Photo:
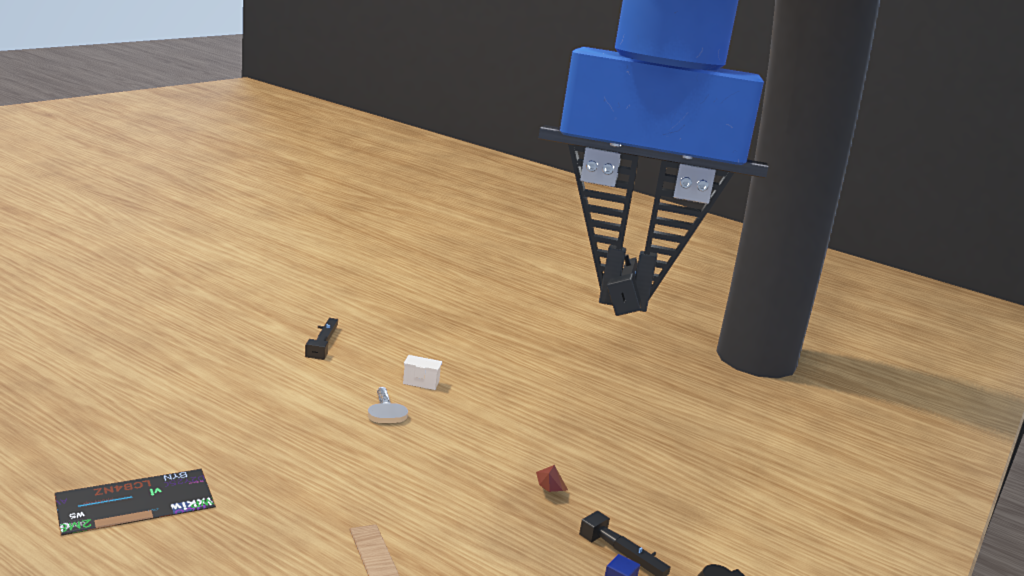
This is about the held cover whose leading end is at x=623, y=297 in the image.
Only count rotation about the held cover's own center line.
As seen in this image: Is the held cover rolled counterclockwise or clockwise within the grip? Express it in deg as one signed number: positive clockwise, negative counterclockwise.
-26

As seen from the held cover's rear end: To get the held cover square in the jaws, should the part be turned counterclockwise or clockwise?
counterclockwise

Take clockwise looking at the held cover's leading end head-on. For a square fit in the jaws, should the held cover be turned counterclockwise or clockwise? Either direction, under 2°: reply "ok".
clockwise
